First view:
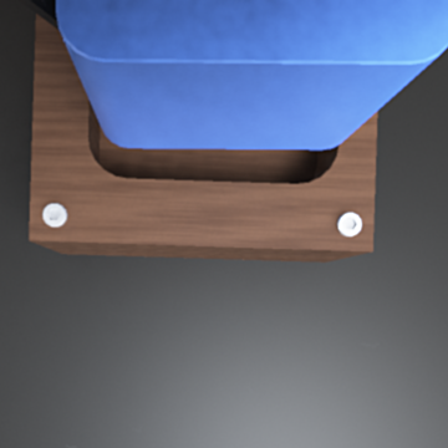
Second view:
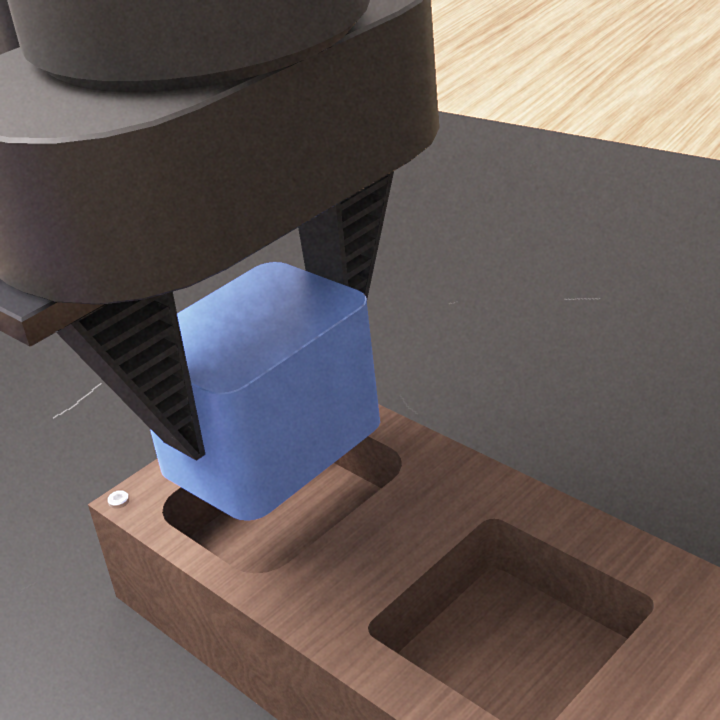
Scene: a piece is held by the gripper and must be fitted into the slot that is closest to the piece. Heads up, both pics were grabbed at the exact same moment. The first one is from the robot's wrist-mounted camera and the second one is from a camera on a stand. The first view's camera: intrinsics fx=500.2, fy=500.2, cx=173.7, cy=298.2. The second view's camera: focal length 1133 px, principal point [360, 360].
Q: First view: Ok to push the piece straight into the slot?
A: Yes. It's lined up and straight, so push it straight in.

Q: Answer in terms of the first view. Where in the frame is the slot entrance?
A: [215, 85]

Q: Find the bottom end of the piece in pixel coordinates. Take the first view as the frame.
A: [226, 56]

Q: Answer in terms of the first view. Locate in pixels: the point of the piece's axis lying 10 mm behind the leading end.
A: [233, 27]

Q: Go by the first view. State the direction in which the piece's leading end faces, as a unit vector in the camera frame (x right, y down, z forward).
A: [0.00, -0.01, 1.00]

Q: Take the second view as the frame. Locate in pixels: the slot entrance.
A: [283, 485]

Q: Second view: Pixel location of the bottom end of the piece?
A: [272, 444]

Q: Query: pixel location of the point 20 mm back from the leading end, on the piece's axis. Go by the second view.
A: [259, 376]

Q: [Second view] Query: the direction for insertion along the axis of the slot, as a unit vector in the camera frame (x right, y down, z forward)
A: [0.09, 0.82, 0.56]

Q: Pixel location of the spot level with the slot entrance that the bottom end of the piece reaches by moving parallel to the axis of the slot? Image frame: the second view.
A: [279, 486]

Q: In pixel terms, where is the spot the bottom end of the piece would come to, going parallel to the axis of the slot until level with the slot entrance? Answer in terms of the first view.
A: [219, 86]

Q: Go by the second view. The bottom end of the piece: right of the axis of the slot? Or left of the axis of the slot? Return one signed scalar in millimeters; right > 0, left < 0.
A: -0.9

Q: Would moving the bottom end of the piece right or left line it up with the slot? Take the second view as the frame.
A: right
